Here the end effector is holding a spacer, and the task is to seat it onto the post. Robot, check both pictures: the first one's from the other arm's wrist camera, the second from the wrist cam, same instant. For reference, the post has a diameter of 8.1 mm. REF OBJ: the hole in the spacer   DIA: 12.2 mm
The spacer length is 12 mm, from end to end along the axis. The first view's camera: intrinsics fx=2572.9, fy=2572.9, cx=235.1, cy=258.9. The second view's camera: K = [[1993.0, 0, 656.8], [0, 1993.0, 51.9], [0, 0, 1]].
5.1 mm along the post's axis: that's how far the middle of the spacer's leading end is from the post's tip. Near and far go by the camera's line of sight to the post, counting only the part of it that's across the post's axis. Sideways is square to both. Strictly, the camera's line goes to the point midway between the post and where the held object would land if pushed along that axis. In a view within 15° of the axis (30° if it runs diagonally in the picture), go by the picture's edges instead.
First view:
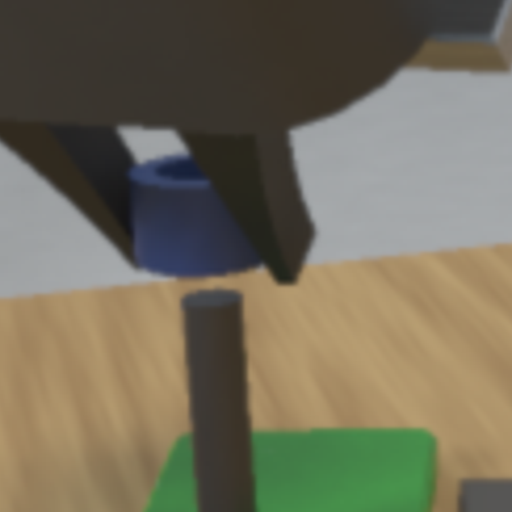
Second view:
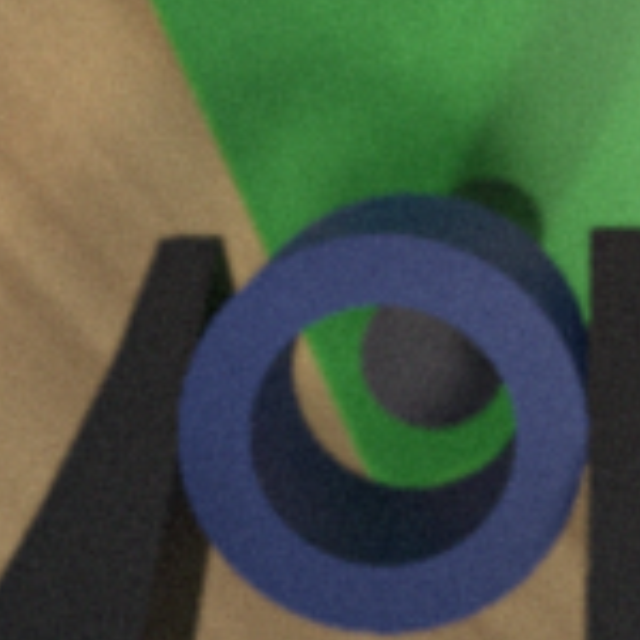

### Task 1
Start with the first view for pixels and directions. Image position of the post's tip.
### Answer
(211, 297)
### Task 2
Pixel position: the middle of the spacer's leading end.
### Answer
(207, 258)
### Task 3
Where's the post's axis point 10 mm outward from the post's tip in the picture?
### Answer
(206, 223)
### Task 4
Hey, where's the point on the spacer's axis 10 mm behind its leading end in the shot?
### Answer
(202, 183)
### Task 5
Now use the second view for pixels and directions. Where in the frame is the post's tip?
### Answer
(434, 357)
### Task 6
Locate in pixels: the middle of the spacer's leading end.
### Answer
(413, 370)
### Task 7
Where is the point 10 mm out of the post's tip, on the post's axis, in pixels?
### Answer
(412, 406)
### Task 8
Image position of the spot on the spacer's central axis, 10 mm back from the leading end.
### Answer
(388, 424)
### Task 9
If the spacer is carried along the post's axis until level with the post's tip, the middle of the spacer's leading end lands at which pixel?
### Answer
(424, 347)
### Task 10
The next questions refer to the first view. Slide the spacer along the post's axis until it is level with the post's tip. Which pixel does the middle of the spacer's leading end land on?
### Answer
(210, 295)
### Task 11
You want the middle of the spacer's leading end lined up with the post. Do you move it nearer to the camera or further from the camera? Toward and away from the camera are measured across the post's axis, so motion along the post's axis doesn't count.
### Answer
Nearer
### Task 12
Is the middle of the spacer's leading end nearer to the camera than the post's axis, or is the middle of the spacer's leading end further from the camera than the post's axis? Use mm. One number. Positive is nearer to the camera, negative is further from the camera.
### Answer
-0.8
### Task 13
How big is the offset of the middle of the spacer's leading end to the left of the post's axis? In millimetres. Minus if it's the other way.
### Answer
0.1
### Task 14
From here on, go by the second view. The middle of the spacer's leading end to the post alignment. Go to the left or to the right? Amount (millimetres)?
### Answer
Right, 0.7 mm
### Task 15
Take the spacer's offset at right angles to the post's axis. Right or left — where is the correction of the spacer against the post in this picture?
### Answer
Right
